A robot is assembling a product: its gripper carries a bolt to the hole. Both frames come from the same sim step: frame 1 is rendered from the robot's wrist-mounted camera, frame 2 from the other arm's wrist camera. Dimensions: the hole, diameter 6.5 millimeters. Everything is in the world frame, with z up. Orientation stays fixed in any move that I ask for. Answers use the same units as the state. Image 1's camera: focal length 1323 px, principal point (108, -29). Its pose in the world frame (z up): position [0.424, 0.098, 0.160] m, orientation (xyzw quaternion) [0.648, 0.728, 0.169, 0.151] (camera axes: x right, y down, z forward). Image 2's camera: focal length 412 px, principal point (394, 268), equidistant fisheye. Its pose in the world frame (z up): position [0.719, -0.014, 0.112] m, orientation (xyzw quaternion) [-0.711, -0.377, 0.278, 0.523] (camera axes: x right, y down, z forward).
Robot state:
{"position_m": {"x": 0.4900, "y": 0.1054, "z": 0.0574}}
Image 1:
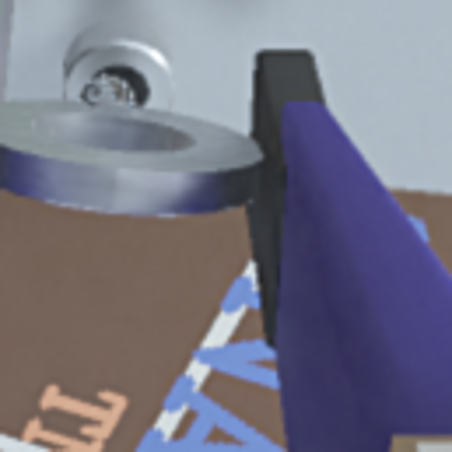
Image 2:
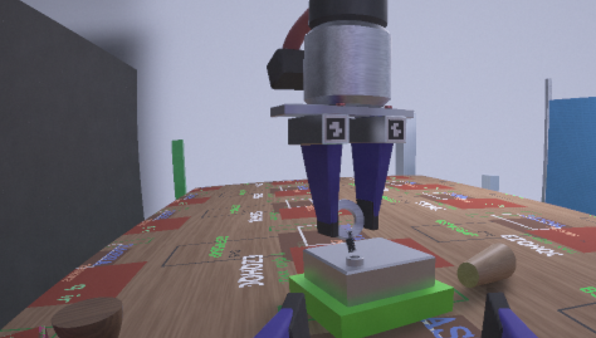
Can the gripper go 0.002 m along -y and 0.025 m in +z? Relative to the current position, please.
{"x": 0.0000, "y": -0.0020, "z": 0.0250}
